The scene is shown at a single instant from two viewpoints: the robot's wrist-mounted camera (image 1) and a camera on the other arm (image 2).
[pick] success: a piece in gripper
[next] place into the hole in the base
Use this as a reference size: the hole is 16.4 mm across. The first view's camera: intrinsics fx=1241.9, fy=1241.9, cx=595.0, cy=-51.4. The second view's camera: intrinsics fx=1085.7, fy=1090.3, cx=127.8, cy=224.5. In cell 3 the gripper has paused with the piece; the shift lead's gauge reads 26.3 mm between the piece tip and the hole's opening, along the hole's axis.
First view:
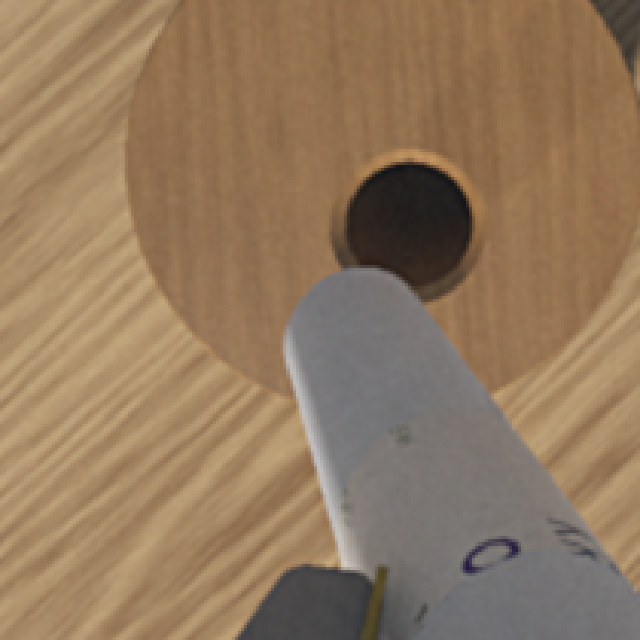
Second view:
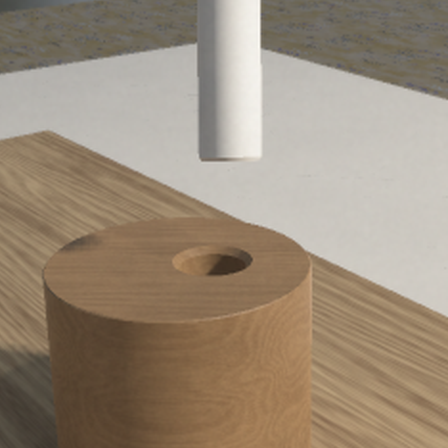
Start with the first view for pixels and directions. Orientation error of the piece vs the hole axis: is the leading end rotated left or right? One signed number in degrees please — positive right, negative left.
-16

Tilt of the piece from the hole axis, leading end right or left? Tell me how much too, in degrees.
left, 16°

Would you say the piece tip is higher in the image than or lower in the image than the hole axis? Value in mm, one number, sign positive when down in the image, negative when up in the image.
5.4

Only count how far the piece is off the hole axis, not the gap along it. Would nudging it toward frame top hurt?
No

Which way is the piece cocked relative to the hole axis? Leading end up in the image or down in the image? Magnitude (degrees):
down, 1°
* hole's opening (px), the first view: (408, 227)
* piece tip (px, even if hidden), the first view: (355, 335)
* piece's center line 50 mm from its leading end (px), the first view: (456, 540)
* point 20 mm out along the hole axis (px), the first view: (389, 268)
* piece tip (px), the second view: (230, 161)
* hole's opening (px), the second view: (212, 260)
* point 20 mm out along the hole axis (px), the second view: (209, 182)
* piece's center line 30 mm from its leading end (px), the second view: (228, 30)
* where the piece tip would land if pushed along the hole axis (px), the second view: (232, 265)
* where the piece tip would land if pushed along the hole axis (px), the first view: (386, 270)

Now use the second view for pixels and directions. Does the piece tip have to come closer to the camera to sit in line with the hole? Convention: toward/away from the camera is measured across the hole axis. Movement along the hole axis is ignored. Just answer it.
no

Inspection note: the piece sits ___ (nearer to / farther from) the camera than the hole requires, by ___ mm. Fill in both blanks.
Nearer to, 3.5 mm

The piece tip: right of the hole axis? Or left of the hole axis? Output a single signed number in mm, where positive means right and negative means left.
4.9

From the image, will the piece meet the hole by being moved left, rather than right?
Yes
